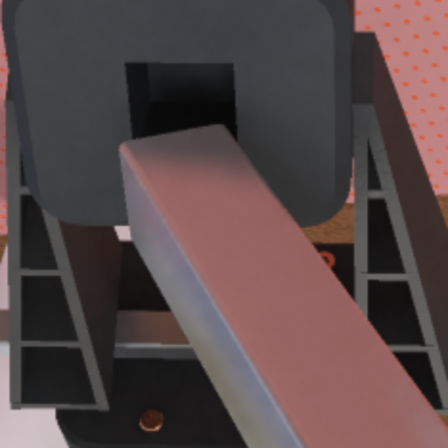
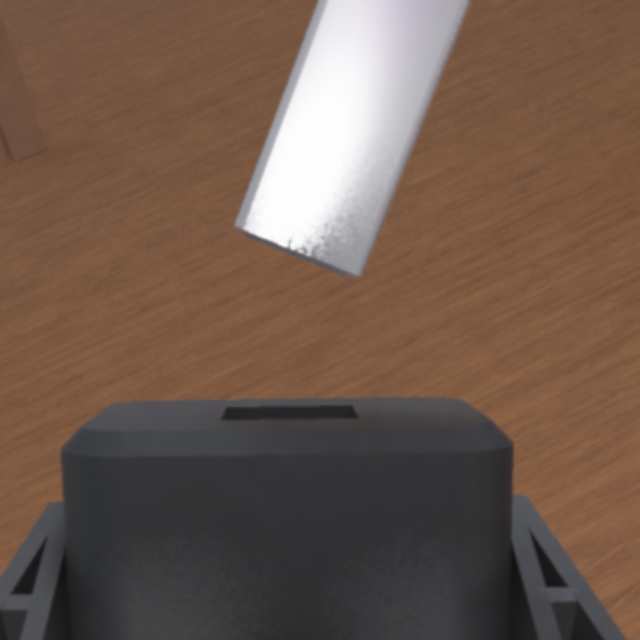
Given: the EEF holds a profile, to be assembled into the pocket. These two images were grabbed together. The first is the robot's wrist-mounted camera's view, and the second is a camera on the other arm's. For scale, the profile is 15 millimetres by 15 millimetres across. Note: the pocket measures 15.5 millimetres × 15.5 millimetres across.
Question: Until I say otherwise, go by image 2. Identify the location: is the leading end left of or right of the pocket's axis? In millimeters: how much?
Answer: right, 1 mm

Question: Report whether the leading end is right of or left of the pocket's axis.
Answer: right

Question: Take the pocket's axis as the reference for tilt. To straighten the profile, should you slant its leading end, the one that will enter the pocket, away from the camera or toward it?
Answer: away

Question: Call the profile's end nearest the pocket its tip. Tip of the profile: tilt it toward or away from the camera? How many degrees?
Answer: Away, 2°

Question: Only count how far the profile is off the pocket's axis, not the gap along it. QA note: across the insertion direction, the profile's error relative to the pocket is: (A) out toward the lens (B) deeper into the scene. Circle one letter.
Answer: A

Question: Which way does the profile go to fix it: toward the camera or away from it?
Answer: Away from the camera, 1 mm.

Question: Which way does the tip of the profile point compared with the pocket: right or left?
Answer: Left

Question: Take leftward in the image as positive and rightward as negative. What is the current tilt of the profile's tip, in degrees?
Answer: 22°
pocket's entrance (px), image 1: [183, 113]
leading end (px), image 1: [178, 183]
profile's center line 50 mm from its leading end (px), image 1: [299, 372]
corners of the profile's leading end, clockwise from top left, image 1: [118, 142], [226, 122], [234, 222], [131, 243]
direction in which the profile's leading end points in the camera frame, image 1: [-0.36, -0.60, 0.72]
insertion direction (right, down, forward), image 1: [0.02, -0.66, 0.75]
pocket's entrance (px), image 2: [289, 412]
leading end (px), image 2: [296, 254]
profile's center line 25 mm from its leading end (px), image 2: [380, 36]
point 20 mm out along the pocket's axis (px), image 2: [287, 236]
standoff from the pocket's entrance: 18 mm
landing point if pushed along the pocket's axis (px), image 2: [298, 413]
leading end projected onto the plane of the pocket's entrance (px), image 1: [191, 123]
